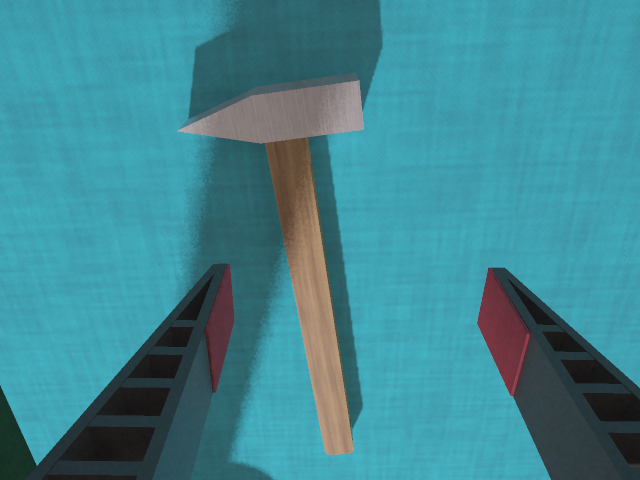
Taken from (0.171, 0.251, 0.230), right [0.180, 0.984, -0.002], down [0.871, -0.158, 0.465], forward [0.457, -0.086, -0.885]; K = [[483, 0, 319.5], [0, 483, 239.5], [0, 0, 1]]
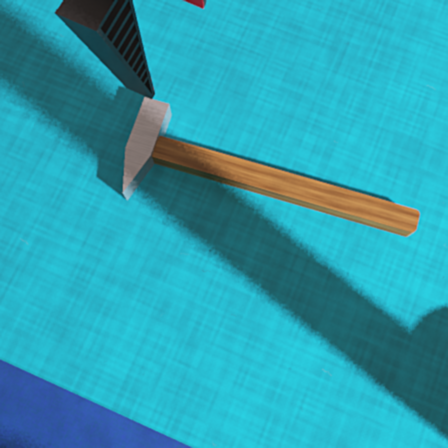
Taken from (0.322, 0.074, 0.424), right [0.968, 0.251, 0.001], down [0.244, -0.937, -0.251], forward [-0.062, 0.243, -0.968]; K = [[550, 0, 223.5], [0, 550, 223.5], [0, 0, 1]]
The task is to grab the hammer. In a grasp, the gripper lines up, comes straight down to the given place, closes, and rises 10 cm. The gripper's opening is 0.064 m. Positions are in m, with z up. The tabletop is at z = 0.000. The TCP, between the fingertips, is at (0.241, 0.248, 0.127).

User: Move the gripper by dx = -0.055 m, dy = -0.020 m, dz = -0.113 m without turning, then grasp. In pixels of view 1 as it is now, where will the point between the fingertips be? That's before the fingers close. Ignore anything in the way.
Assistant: (271, 38)

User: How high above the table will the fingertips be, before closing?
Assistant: 0.014 m

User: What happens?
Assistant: The fingers miss it, and close on air.
